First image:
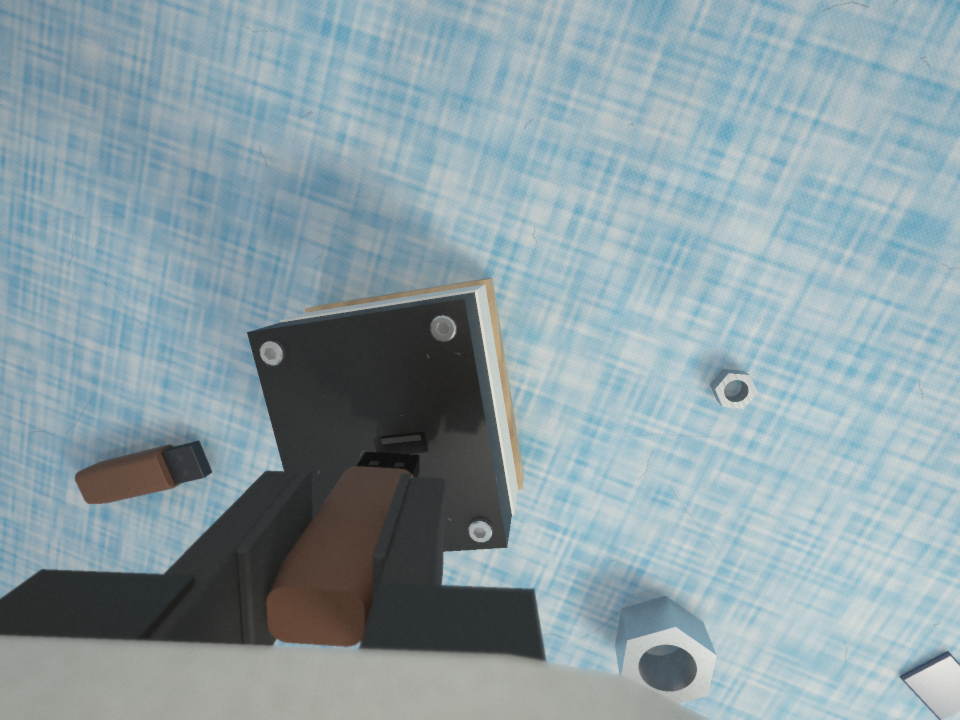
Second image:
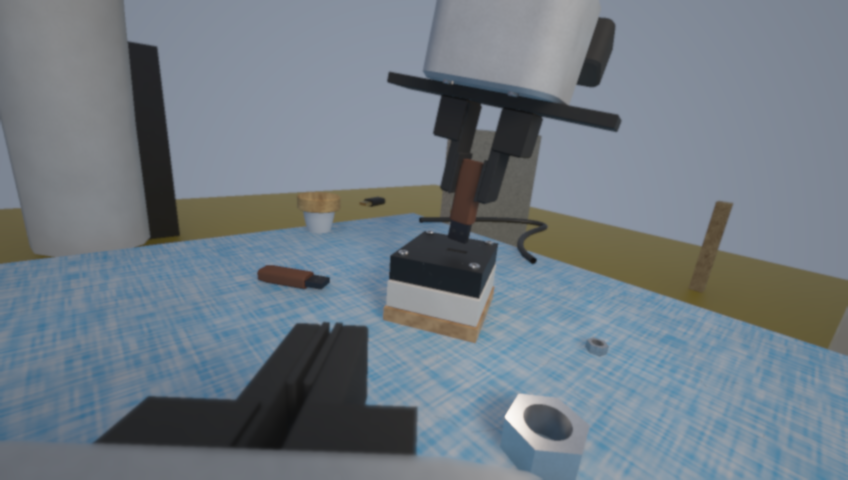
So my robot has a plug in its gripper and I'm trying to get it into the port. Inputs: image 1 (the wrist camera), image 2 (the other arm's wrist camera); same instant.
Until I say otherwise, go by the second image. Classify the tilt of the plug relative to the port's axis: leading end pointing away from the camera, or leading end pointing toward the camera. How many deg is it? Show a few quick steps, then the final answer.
If it were straight, the plug would be seen about 74° from end-on
It's seen about 72° from end-on
Its rear end leans 74 - 72 = 2° toward the camera, so its leading end points away from the camera
Answer: 2° away
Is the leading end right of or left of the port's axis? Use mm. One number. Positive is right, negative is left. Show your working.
Leading end at (457, 240), port at (456, 250)
Gap along the axis ≈ 7.0 mm
Pushed straight in, it lands at (456, 251)
Its miss has a component of 0.4 px left
Scale that way ≈ 1.68 px/mm
Offset = 0.4 / 1.68 = 0.2 mm
Answer: -0.2
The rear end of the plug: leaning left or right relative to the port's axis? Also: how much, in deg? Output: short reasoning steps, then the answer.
Leading end at (457, 240)
30 mm back along its center line: (468, 190)
If it were straight, that would be at (463, 189)
The difference has a component of 5.4 px right
At about 1.78 px/mm, that's 5.4 / 1.78 = 3.0 mm
Its rear end leans asin(3.0 / 30) = 6° that way, so its leading end points left
Answer: 6° right
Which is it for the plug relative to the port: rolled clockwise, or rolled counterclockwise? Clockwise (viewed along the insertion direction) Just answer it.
Clockwise
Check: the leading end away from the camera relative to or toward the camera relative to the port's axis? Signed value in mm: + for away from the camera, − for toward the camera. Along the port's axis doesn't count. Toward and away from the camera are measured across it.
-1.2
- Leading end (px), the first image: (392, 462)
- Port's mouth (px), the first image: (400, 444)
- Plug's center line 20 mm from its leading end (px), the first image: (369, 509)
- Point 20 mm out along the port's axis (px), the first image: (369, 485)
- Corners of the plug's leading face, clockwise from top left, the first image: (365, 451), (419, 454), (419, 473), (365, 470)
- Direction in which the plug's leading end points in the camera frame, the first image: [0.04, -0.22, 0.97]
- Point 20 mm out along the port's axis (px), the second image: (460, 218)
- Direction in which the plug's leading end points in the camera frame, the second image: [-0.18, 0.93, 0.33]
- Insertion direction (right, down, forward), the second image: [-0.08, 0.95, 0.29]
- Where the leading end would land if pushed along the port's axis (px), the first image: (401, 449)
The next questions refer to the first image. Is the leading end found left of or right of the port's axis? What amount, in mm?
0.2 mm right
